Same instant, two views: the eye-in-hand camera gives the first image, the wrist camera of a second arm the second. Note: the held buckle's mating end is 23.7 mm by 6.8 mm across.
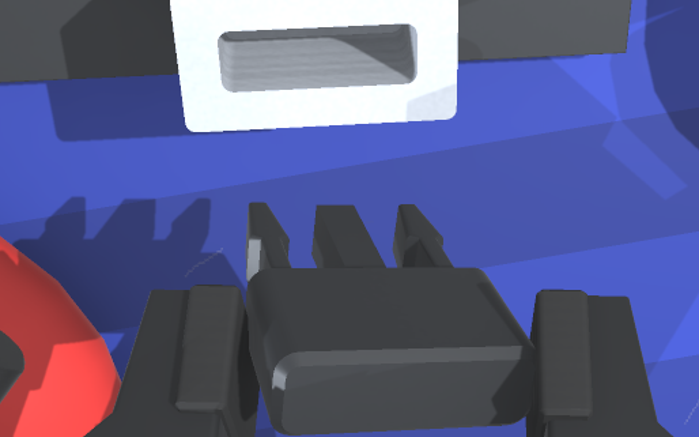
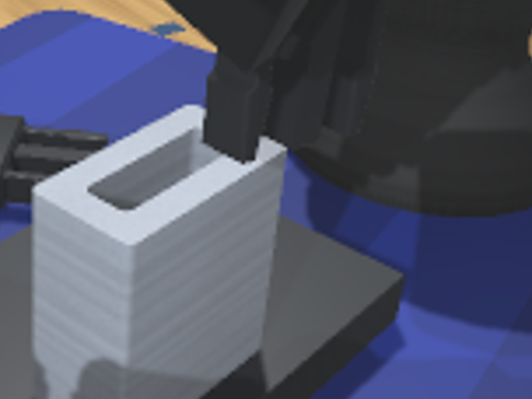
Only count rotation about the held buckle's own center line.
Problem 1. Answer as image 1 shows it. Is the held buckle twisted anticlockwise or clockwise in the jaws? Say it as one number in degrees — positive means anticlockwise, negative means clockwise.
-8

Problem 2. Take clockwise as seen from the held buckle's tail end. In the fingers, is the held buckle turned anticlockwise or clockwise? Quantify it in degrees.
Clockwise, 8°

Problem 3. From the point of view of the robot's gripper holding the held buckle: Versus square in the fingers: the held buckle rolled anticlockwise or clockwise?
Clockwise
